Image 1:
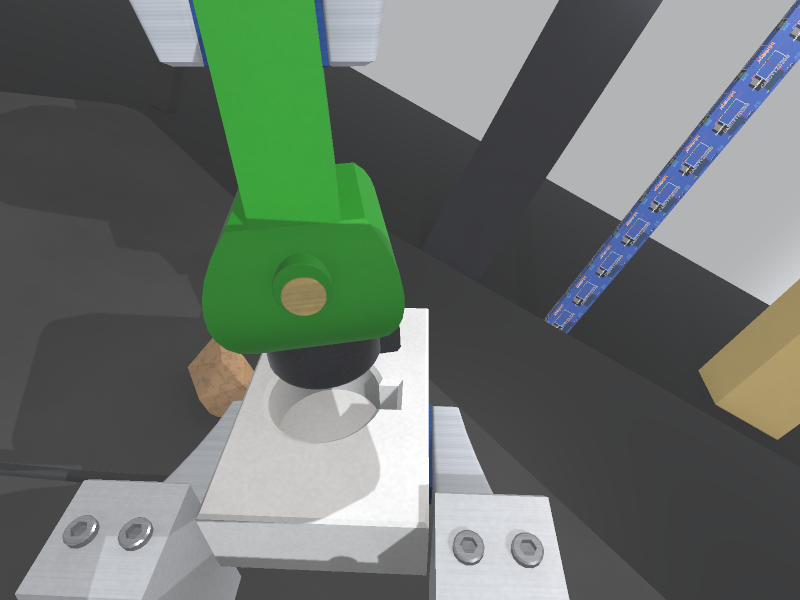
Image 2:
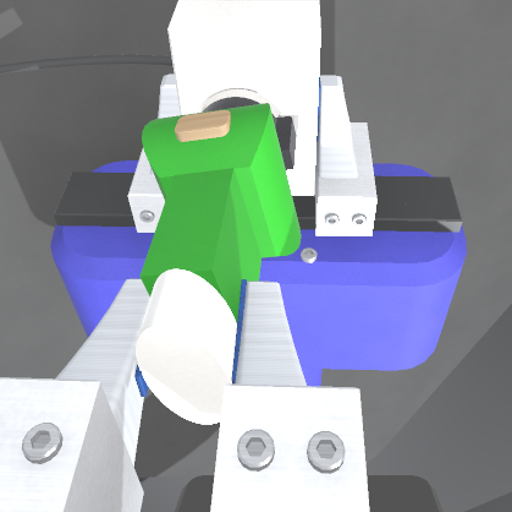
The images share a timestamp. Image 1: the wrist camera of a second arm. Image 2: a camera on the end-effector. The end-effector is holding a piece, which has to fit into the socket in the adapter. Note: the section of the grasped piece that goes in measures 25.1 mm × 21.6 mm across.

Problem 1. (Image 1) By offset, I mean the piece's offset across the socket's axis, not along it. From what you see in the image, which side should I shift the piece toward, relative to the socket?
The left
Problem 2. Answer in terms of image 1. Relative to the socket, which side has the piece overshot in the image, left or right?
Right
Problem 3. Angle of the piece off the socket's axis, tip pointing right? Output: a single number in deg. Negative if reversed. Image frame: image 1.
1
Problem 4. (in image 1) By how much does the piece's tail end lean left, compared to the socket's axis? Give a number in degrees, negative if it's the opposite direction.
1
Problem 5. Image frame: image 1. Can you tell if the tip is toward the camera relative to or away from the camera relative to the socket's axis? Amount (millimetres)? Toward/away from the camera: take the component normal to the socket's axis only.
away, 3.4 mm
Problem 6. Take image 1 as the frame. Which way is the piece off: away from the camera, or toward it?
away
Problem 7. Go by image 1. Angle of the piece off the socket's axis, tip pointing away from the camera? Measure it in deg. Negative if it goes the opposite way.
-4
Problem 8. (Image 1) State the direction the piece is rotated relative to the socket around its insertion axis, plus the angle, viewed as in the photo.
counterclockwise, 11°
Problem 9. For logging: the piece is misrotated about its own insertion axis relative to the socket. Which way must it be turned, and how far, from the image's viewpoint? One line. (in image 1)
clockwise 11 degrees
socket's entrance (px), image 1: (324, 392)
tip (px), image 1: (326, 351)
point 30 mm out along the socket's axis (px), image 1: (303, 264)
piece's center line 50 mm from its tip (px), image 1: (276, 66)
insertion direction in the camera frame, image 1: [0.01, 0.79, 0.61]
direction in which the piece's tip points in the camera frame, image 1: [0.05, 0.83, 0.56]
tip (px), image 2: (239, 132)
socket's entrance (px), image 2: (240, 125)
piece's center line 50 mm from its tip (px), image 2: (206, 284)
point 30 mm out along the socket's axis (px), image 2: (229, 205)
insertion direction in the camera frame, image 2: [0.04, -0.65, 0.76]
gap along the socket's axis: 7.5 mm
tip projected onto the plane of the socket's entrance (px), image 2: (241, 114)
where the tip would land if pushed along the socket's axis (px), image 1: (330, 378)
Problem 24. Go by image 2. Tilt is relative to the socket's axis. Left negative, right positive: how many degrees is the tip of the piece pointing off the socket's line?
3°
